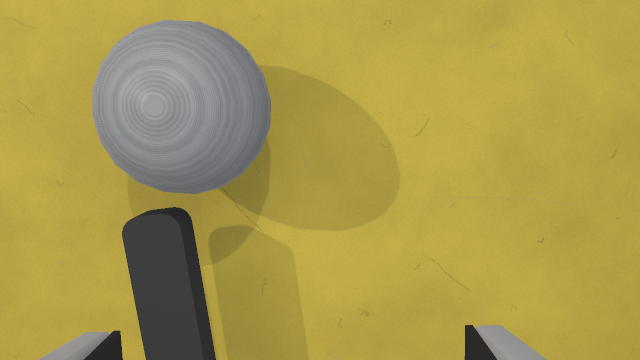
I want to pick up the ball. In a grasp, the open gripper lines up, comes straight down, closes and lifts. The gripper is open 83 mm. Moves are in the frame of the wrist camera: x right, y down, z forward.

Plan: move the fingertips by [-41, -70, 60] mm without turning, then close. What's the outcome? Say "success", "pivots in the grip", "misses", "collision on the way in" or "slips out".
success

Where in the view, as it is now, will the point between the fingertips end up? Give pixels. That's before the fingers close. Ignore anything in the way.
[191, 109]

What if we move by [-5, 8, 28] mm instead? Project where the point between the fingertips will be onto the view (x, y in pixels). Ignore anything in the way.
[280, 348]

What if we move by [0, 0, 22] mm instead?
[297, 329]

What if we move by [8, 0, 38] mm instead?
[323, 312]
